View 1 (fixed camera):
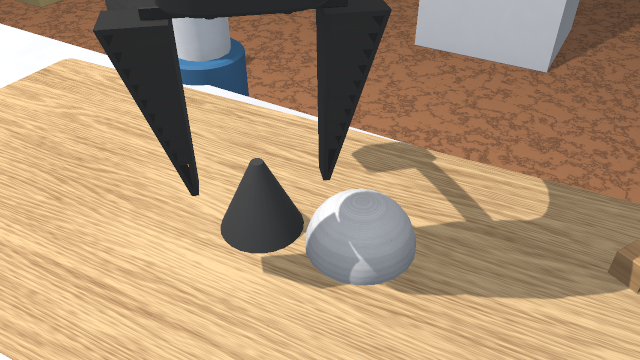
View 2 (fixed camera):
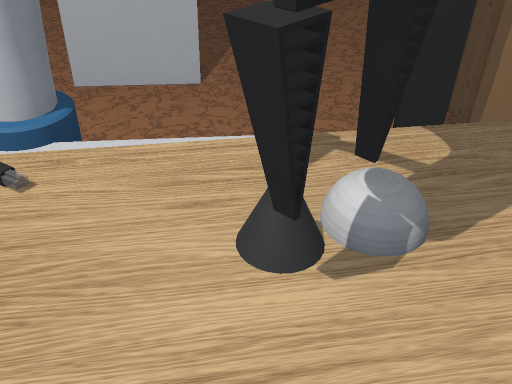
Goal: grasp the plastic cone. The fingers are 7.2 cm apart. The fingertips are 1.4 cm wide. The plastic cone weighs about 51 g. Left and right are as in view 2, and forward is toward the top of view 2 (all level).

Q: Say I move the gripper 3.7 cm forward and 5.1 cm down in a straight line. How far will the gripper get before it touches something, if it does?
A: About 3.2 cm
